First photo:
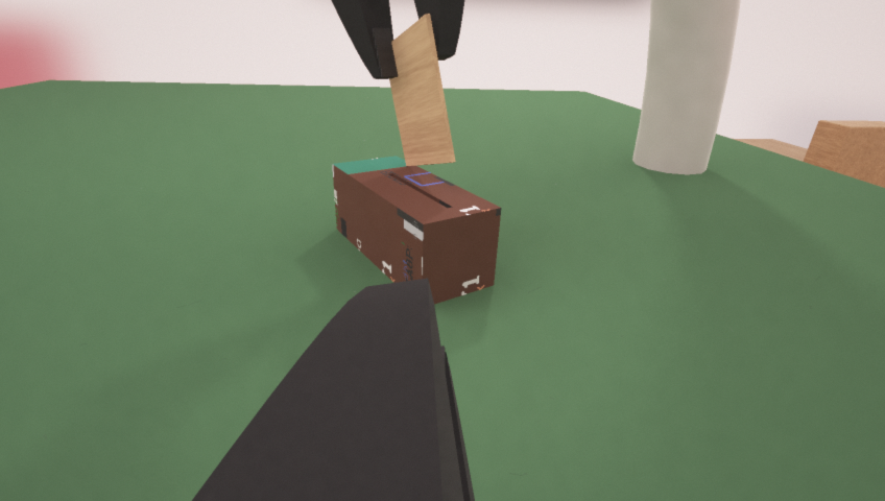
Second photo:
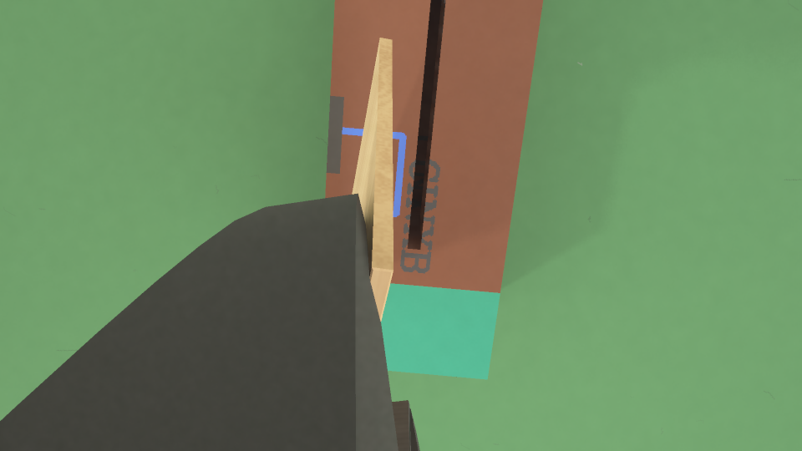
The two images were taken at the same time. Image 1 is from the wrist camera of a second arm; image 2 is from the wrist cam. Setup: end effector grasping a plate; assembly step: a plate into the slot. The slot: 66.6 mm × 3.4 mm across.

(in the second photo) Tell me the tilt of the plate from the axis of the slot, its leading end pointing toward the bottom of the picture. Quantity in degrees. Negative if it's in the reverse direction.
-17
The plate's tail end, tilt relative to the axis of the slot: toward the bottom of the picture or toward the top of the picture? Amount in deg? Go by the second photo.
down, 17°
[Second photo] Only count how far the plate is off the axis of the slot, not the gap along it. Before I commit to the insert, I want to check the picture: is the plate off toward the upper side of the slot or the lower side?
It's off toward the lower side in the picture.
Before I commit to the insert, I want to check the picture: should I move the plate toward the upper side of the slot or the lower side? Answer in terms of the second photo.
Move it toward the upper side in the picture.
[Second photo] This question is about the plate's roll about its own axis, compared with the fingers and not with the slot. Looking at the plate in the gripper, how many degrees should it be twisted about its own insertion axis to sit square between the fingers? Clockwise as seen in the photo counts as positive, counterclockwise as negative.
-20°
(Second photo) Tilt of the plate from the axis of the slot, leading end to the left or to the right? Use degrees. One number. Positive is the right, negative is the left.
-2
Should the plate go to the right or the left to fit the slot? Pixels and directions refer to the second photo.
It should go to the right.
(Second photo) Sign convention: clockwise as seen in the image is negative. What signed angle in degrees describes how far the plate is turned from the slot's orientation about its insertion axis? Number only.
-6
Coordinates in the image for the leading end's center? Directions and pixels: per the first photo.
[428, 164]
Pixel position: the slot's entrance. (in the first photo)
[417, 189]
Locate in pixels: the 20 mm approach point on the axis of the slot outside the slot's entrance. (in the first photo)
[417, 154]
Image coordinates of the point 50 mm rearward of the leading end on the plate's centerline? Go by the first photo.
[411, 76]
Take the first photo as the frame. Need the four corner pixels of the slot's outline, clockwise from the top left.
[387, 174], [392, 173], [453, 207], [447, 208]
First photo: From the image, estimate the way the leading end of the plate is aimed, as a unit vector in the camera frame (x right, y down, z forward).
[0.18, 0.96, 0.23]
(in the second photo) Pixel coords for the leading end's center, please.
[361, 172]
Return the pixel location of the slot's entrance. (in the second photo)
[426, 121]
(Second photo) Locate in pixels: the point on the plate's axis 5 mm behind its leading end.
[360, 184]
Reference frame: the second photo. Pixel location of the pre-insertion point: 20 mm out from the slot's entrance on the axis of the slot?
[427, 137]
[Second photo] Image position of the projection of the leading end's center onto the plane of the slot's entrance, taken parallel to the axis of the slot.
[364, 163]
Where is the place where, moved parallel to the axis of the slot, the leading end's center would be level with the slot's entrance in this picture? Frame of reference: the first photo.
[428, 180]
